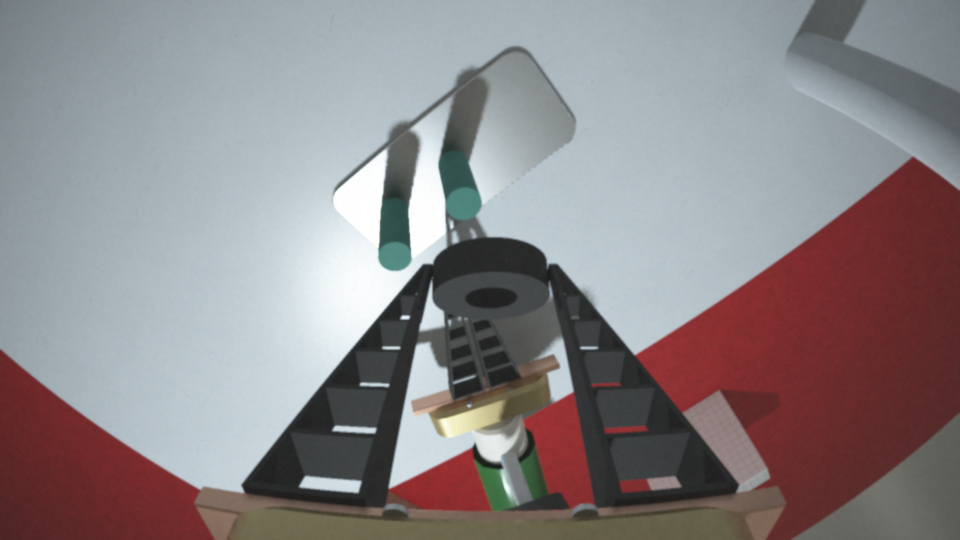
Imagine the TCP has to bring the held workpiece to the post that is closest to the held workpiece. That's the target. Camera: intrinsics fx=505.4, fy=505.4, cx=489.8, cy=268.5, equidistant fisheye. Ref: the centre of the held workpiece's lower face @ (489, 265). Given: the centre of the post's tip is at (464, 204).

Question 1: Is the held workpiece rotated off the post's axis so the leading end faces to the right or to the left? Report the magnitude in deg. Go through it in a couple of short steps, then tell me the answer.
Leading end at (489, 265)
10 mm back along its center line: (490, 287)
If it were straight, that would be at (494, 279)
The difference has a component of 5.5 px to the left
At about 2.52 px/mm, that's 5.5 / 2.52 = 2.2 mm
Its rear end leans asin(2.2 / 10) = 13° that way, so its leading end points to the right
So: 13 degrees right
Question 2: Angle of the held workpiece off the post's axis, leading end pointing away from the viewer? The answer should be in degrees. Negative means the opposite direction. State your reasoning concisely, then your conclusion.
Leading end at (489, 265)
10 mm back along its center line: (490, 287)
If it were straight, that would be at (494, 279)
The difference has a component of 9.0 px away from the viewer
At about 2.01 px/mm, that's 9.0 / 2.01 = 4.5 mm
Its rear end leans asin(4.5 / 10) = 27° that way, so its leading end points toward the viewer
So: -27
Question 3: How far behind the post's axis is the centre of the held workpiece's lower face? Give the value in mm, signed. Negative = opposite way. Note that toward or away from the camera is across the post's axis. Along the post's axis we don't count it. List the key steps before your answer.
Leading end at (489, 265), post at (464, 204)
Gap along the axis ≈ 82.4 mm
Pushed straight on, it lands at (464, 183)
Its miss has a component of 19.8 px toward the viewer
Scale that way ≈ 1.61 px/mm
Offset = 19.8 / 1.61 = 12.3 mm
So: -12.3
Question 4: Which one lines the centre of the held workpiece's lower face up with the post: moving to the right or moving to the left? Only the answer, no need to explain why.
left
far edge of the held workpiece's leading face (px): (502, 288)
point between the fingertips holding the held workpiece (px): (490, 269)
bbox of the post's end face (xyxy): [445, 187, 482, 220]
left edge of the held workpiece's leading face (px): (434, 270)
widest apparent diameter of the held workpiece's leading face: 114 px
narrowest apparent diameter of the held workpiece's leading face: 53 px
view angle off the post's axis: 27 degrees
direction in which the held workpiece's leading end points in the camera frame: [-0.03, -0.89, 0.45]
